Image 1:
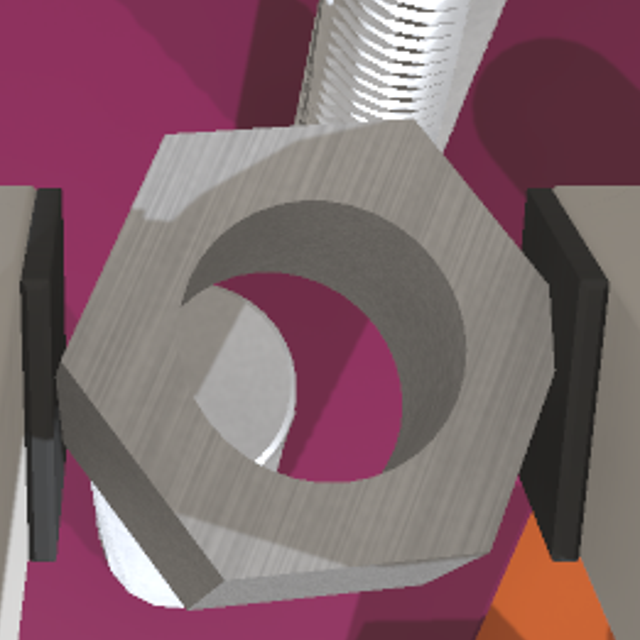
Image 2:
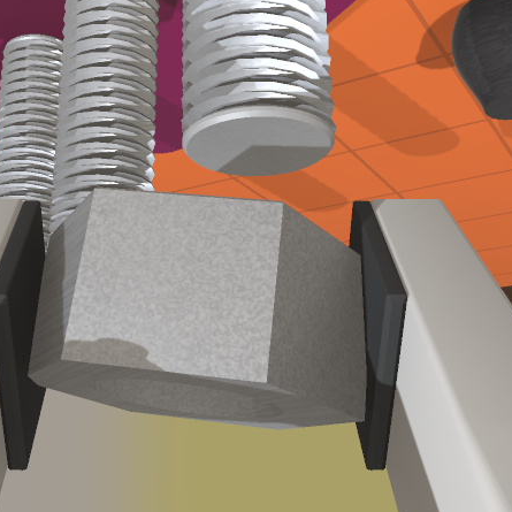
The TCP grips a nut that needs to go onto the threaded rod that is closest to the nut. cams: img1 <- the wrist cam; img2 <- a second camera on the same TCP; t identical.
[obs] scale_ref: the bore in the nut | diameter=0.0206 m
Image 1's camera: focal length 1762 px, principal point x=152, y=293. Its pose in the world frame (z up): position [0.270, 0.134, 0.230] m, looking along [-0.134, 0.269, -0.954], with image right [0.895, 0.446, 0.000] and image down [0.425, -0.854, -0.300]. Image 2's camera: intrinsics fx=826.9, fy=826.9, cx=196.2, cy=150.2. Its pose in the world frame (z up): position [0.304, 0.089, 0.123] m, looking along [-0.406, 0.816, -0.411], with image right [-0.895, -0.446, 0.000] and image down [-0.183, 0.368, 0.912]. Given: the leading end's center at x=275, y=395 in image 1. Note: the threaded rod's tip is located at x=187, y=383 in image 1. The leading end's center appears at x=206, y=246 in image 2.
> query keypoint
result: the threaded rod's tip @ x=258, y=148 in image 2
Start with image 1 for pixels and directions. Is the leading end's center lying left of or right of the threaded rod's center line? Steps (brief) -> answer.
Leading end at x=275, y=395, threaded rod at x=187, y=383
Gap along the axis ≈ 14.3 mm
Pushed straight on, it lands at x=264, y=435
Its miss has a component of 76.9 px right
Scale that way ≈ 11.48 px/mm
Offset = 76.9 / 11.48 = 6.7 mm
=> Right
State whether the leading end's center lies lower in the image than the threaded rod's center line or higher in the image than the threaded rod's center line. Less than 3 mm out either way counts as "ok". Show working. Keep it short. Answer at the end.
Leading end at x=275, y=395, threaded rod at x=187, y=383
Gap along the axis ≈ 14.3 mm
Pushed straight on, it lands at x=264, y=435
Its miss has a component of 52.2 px down in the image
Scale that way ≈ 11.14 px/mm
Offset = 52.2 / 11.14 = 4.7 mm
=> Lower
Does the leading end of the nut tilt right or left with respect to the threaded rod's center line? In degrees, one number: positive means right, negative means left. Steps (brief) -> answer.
Leading end at x=275, y=395
10 mm back along its center line: x=302, y=363
If it were straight, that would be at x=284, y=362
The difference has a component of 17.8 px right
At about 13.6 px/mm, that's 17.8 / 13.6 = 1.3 mm
Its rear end leans asin(1.3 / 10) = 7° that way, so its leading end points left
=> -7
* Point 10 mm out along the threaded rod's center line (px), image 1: x=189, y=353
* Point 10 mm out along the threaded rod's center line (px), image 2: x=260, y=223
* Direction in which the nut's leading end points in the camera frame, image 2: [0.13, -0.90, 0.41]
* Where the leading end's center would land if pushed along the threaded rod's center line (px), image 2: x=205, y=132
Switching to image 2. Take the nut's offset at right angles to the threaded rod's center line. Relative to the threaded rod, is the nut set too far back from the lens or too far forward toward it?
Too far forward toward the lens, 5.0 mm.
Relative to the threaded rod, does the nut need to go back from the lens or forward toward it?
Back from the lens, 5.0 mm.
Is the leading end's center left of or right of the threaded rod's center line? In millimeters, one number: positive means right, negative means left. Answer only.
-6.5
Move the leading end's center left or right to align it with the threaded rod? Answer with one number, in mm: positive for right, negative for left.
6.5
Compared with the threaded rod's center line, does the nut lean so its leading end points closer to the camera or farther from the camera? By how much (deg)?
1 degree farther
